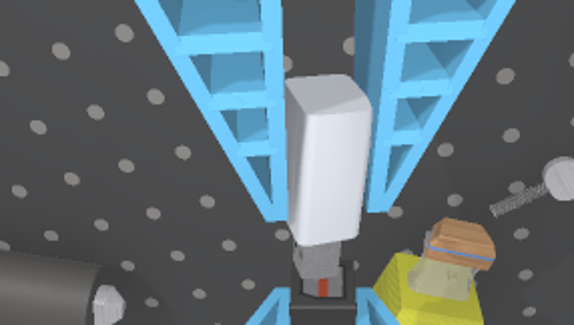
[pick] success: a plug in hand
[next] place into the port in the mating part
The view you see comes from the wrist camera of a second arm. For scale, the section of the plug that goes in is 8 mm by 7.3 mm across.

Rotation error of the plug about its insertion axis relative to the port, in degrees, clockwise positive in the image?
-20
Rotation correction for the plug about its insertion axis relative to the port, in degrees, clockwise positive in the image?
+20
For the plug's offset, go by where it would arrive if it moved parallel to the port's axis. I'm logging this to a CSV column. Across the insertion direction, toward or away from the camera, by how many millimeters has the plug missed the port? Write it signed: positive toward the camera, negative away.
-3.3
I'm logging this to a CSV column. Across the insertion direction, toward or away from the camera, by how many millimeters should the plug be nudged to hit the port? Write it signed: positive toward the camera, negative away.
3.3
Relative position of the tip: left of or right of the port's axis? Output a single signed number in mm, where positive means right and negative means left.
-1.8
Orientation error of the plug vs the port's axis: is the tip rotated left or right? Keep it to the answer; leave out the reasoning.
Left
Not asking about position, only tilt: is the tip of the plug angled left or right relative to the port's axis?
Left
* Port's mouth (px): (323, 281)
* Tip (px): (314, 266)
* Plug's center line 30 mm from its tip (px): (324, 141)
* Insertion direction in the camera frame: [0.00, 0.78, 0.62]
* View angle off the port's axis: 45°
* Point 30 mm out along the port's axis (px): (323, 158)
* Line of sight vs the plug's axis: 47°
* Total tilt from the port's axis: 4°
